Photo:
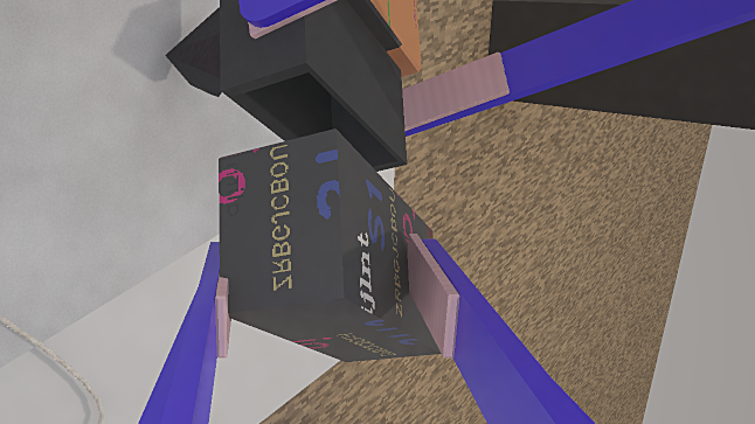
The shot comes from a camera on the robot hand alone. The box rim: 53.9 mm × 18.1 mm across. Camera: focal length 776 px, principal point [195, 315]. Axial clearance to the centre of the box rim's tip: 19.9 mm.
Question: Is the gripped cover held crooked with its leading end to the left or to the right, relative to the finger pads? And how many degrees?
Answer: left, 1°
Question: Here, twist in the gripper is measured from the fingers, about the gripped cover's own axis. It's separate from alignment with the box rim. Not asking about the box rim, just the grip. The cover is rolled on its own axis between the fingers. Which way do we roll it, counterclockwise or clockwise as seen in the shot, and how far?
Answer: Clockwise, 26°
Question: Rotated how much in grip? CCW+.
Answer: +26°
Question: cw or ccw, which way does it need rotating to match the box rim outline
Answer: ccw
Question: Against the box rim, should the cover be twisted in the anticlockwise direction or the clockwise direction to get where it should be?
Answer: anticlockwise
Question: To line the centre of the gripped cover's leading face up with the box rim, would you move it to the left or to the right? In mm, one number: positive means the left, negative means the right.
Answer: 2.5
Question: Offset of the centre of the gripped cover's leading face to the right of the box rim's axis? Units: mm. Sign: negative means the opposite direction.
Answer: 2.5
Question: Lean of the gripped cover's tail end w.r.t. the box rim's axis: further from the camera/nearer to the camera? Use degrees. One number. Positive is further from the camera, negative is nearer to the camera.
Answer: 0
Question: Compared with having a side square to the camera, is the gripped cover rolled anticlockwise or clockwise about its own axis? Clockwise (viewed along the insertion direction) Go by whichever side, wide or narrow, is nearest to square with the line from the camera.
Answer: anticlockwise
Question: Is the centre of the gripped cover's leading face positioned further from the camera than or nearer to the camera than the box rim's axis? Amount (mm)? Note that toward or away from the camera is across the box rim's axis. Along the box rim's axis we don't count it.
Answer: nearer, 12.2 mm
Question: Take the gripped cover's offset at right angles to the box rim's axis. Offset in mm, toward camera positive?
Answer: 12.2 mm
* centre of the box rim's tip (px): [323, 131]
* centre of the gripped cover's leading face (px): [338, 197]
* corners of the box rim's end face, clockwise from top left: [220, 91], [306, 62], [407, 164], [335, 181]
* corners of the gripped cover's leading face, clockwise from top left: [218, 157], [336, 127], [432, 229], [340, 245]
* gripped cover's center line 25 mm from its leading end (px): [344, 325]
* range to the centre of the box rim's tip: 17.2 cm
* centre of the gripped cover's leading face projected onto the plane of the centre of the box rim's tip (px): [334, 103]
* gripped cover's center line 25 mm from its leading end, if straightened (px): [344, 325]
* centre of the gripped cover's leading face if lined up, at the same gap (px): [327, 219]
